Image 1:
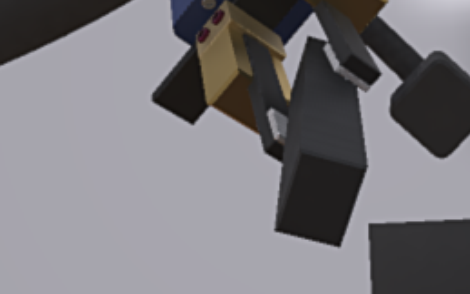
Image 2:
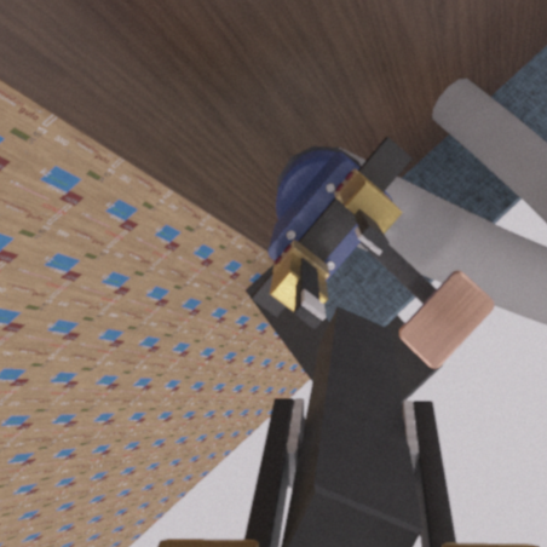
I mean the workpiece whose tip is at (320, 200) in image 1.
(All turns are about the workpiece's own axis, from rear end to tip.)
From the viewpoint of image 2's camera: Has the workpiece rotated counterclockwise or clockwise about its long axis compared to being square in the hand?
Clockwise

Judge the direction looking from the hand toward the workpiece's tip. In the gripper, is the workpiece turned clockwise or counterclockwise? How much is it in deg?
23.4 deg clockwise
